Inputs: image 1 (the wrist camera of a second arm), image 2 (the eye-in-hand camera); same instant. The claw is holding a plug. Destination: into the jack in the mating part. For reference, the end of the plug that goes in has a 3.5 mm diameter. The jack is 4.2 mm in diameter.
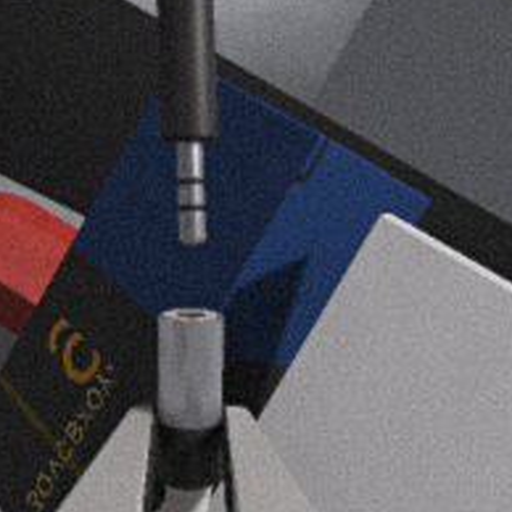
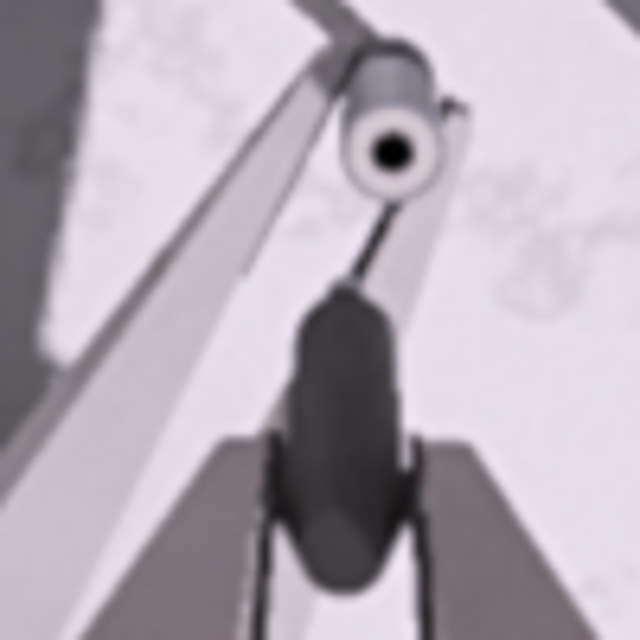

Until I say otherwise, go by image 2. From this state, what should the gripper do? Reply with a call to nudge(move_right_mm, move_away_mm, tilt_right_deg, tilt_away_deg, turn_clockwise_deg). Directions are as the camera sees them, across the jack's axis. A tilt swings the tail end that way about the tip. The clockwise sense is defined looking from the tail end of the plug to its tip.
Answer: nudge(4.2, -8.5, 0, 6, 0)
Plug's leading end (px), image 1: [192, 243]
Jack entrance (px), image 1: [190, 315]
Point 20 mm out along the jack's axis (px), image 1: [192, 177]
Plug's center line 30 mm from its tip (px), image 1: [185, 23]
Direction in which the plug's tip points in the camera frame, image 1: [0.03, 0.99, -0.10]
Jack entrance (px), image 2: [392, 152]
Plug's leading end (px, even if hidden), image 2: [345, 294]
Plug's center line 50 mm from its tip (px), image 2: [343, 524]
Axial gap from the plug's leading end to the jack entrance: 11.4 mm
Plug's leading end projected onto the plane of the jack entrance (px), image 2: [346, 245]
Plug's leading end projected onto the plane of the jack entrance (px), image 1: [191, 328]
